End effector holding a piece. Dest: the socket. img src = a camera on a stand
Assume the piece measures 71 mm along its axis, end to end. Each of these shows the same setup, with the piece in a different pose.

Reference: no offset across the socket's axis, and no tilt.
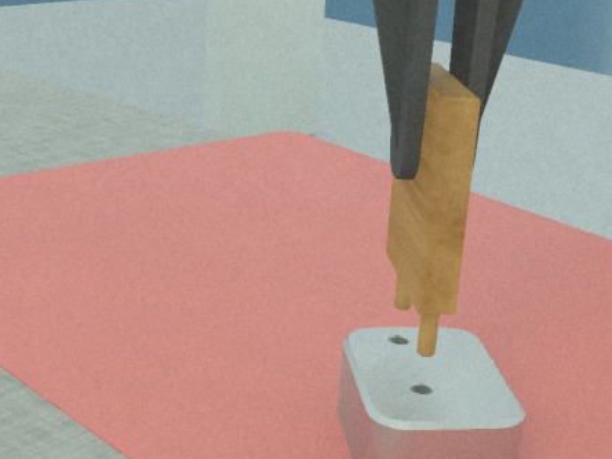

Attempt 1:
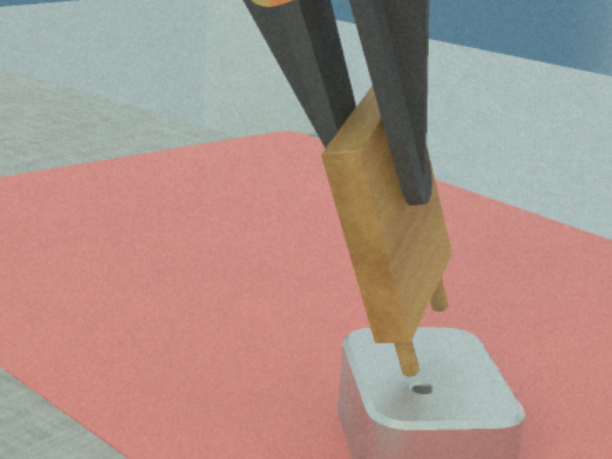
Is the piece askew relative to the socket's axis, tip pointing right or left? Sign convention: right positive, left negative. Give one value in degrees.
+17

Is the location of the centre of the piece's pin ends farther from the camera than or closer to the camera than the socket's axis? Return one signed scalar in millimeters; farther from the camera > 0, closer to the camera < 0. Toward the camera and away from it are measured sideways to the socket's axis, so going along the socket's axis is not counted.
+4

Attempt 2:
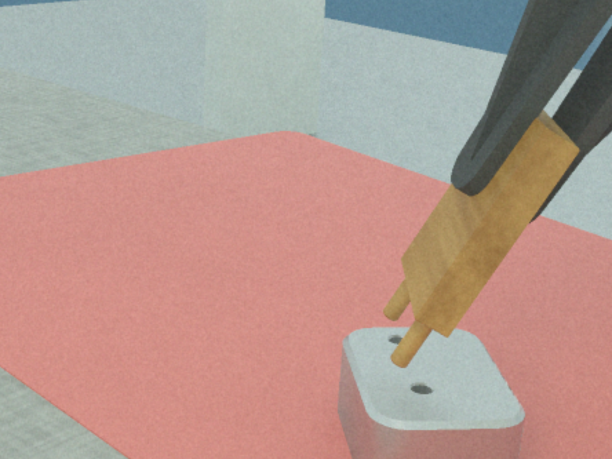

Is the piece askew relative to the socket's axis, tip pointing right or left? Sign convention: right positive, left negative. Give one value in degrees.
-27

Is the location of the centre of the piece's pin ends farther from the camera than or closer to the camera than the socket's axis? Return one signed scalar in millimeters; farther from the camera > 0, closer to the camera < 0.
-12

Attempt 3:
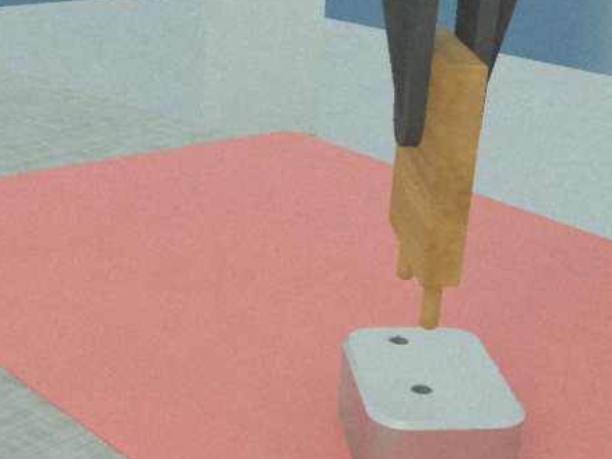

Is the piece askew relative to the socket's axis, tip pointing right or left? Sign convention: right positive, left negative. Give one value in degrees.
-1

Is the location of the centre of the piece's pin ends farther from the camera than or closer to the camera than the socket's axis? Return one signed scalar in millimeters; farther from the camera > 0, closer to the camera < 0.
-4

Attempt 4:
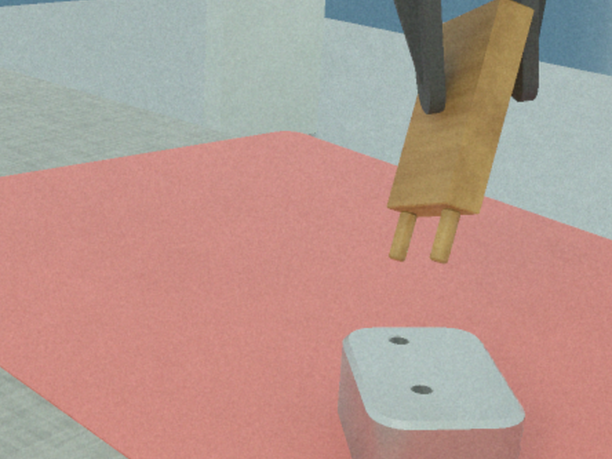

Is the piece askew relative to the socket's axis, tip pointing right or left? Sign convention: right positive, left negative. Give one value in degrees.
-9

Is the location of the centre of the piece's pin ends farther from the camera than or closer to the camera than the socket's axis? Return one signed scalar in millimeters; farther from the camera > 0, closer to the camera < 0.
+2

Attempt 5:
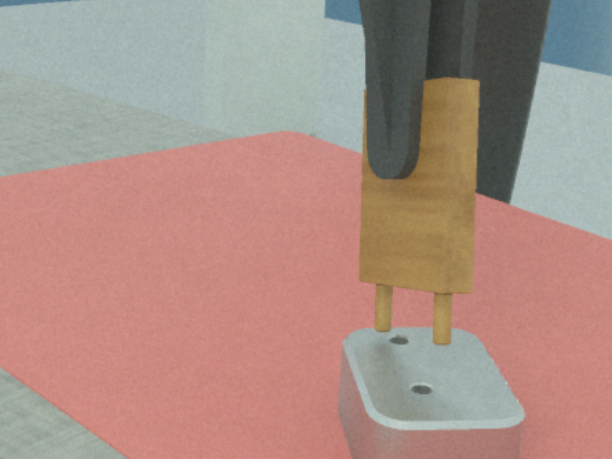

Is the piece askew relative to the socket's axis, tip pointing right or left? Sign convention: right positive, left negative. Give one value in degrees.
+4

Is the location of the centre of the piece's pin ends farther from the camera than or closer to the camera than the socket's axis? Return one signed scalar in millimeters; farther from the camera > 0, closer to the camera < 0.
+2

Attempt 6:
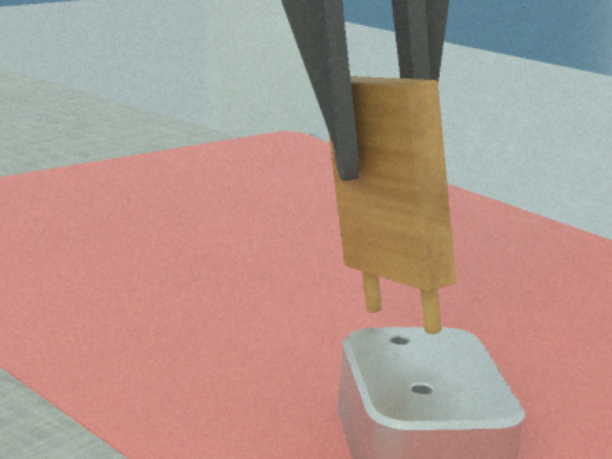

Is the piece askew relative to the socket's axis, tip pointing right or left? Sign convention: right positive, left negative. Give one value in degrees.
+11

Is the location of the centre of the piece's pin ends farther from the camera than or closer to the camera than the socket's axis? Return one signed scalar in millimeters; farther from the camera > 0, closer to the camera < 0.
+18

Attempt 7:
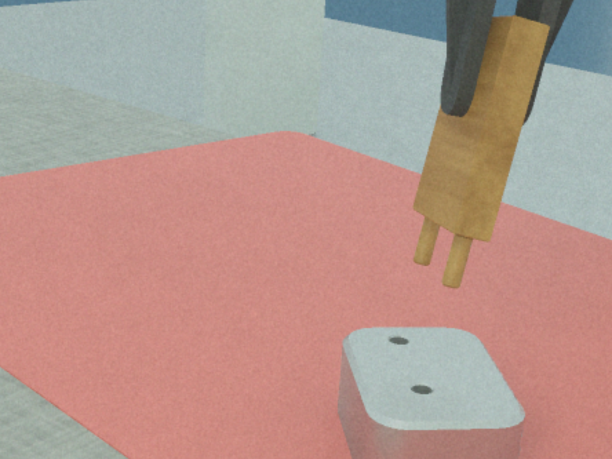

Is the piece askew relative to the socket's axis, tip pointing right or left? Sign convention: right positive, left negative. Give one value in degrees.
-9

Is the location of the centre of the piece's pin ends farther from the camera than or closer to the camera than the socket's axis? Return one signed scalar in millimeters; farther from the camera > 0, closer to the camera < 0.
+3
